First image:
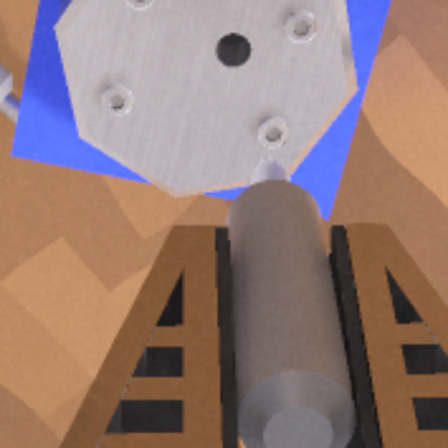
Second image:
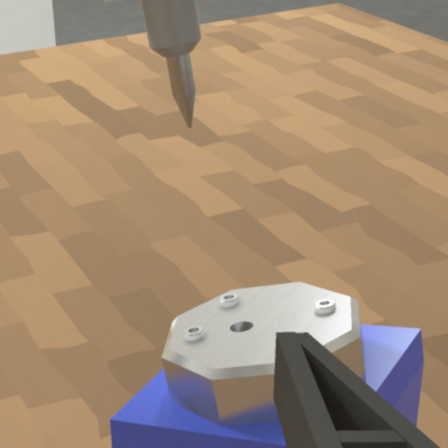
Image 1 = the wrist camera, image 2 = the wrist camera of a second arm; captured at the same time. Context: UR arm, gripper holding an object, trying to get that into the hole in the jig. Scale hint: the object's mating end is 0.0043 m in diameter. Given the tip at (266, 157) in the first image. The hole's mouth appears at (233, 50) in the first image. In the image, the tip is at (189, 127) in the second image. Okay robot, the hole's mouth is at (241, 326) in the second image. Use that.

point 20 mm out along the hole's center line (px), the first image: (237, 102)
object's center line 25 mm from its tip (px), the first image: (279, 269)
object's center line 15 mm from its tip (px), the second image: (175, 44)
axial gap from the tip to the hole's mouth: 42.0 mm
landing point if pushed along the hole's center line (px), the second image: (227, 331)
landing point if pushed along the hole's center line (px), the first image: (252, 36)
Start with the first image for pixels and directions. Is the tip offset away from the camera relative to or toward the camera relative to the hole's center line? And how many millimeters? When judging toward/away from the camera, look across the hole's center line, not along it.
1.6 mm toward
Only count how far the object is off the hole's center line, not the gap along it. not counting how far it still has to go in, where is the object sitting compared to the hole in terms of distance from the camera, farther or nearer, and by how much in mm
nearer, 1.6 mm
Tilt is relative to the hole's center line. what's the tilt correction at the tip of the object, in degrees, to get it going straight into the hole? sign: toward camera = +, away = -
-2°
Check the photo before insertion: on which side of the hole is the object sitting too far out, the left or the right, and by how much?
The right, 2.7 mm
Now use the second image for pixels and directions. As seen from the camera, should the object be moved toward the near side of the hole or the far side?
far
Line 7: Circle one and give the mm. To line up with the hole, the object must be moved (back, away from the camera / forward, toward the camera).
Back, away from the camera, 1.0 mm
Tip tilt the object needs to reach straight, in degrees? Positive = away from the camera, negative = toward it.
+2°
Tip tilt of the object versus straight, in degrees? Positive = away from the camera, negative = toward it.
-2°
